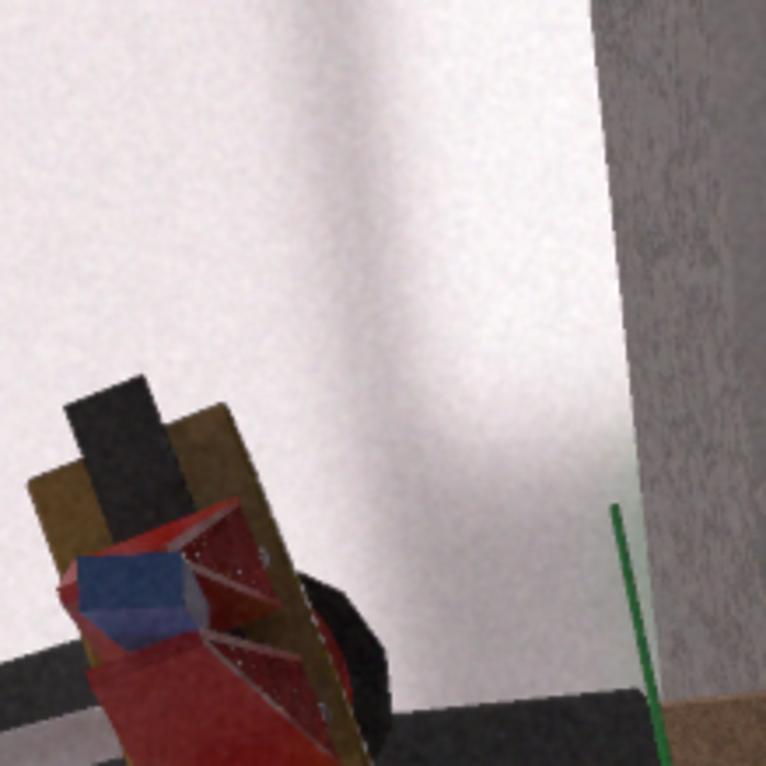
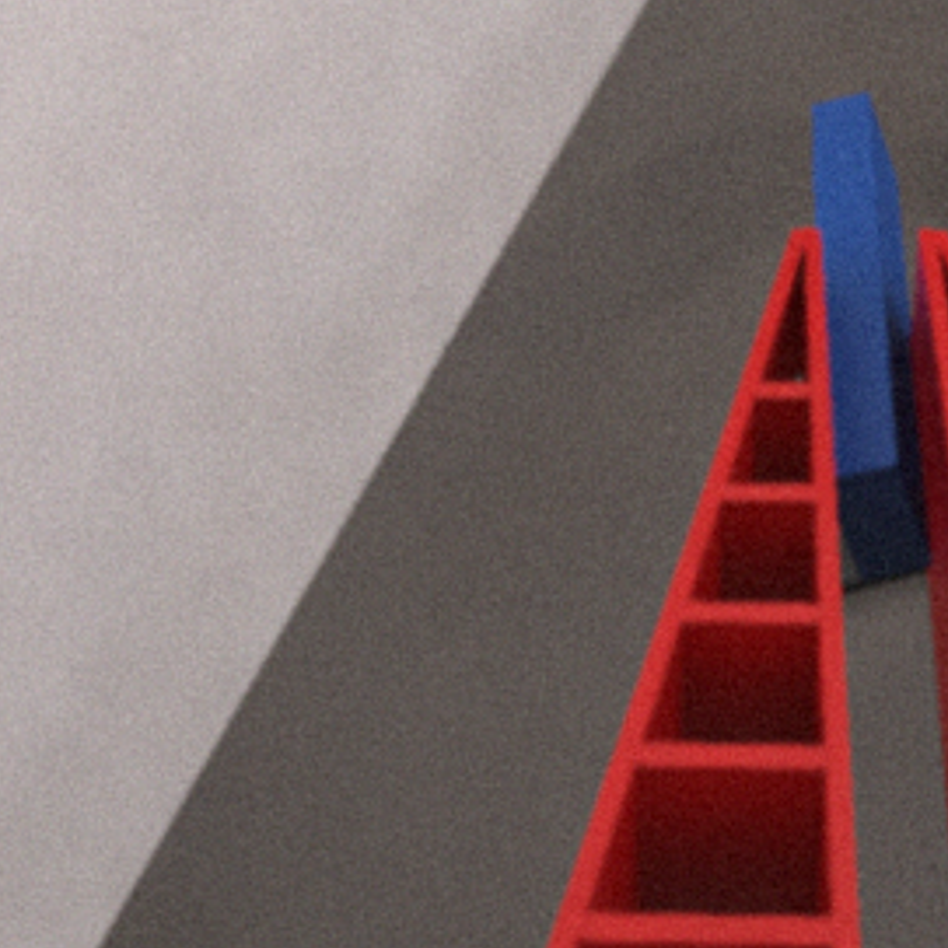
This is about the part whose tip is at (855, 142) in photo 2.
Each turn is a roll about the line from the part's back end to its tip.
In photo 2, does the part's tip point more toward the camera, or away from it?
Away

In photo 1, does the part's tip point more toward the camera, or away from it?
Toward

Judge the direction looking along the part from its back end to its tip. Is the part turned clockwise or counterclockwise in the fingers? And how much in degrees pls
18 degrees counterclockwise
